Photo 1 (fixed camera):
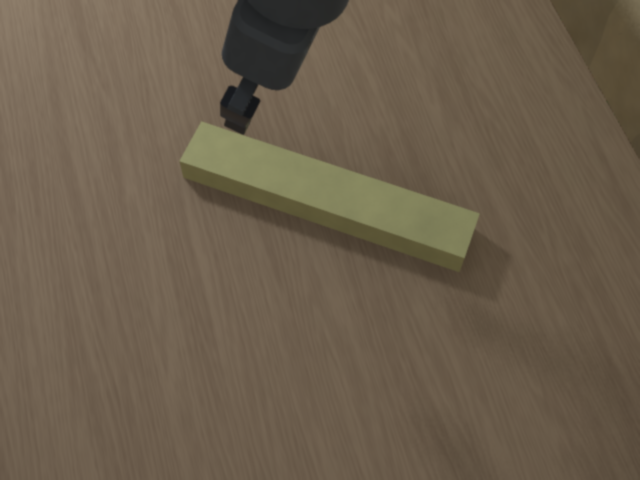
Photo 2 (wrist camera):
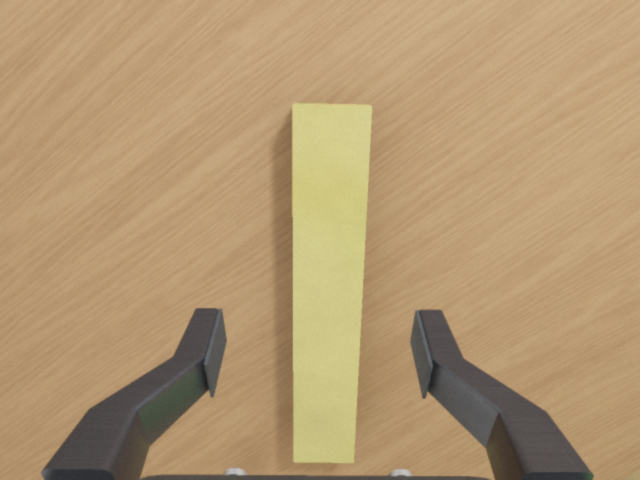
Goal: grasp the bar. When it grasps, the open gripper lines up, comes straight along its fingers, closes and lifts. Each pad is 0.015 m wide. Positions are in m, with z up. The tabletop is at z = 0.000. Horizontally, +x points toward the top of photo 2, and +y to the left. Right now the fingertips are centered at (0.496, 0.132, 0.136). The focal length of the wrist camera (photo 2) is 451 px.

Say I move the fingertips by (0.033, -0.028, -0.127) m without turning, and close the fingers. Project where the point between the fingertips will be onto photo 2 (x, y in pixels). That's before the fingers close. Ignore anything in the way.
(366, 165)

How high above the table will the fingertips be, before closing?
0.009 m

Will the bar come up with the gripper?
No.

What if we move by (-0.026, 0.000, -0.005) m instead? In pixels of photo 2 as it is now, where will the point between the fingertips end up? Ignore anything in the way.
(318, 380)

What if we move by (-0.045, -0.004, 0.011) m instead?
(328, 453)

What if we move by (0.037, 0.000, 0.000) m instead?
(318, 220)

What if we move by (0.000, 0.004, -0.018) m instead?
(309, 300)
